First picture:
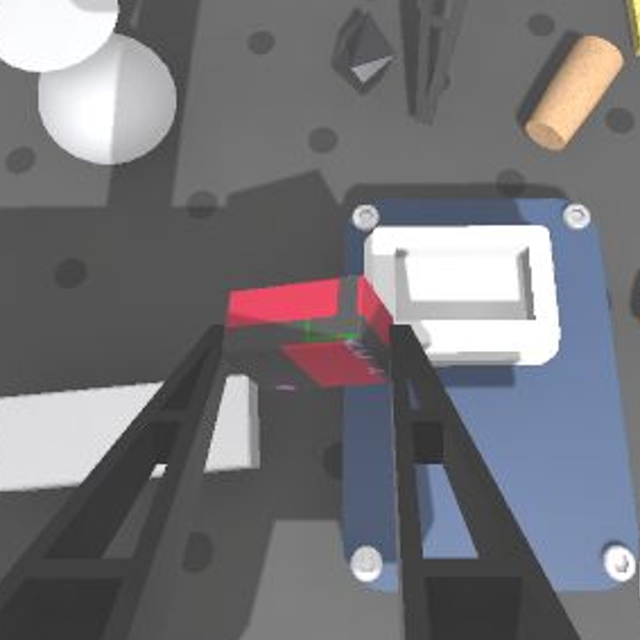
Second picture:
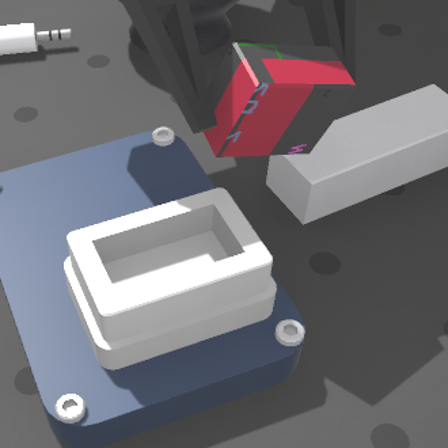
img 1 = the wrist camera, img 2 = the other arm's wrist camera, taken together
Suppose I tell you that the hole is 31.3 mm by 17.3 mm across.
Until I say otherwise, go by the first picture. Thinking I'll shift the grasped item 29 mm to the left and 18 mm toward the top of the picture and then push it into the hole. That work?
No. That move goes the wrong way. Tilt the grasped item's tail end 18° to the right and 12° toward the bottom of the picture, pivoting on its lower end. Shift the grasped item 29 mm to the right and 18 mm toward the top of the picture. Then slide it straight in.
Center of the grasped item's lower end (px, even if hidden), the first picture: (331, 356)
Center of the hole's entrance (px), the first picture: (463, 282)
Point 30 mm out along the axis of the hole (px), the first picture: (481, 242)
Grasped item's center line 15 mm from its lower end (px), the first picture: (304, 328)
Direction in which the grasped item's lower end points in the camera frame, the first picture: [0.31, 0.55, 0.77]
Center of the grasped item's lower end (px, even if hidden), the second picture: (251, 136)
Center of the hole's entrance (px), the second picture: (167, 246)
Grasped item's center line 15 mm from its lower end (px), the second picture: (282, 88)
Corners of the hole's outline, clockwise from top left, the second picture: (91, 240), (213, 203), (245, 252), (116, 293)
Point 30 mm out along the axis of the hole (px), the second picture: (166, 140)
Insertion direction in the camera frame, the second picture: [0.06, 0.59, 0.81]
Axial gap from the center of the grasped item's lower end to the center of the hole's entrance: 9 mm
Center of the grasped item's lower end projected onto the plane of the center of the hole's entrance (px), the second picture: (248, 165)
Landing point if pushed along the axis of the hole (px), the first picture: (333, 362)
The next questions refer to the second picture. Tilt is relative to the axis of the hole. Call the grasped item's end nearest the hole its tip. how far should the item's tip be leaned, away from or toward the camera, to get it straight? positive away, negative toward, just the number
-3°
